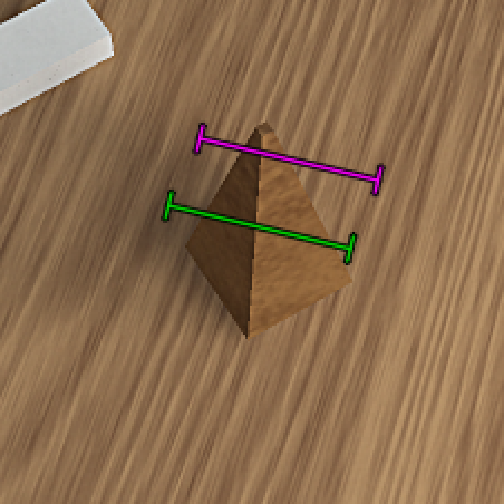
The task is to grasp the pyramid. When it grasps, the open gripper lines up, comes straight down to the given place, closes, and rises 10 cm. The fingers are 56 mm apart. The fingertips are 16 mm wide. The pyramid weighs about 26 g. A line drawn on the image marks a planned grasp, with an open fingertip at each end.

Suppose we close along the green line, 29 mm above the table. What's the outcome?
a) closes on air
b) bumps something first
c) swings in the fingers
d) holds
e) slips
d
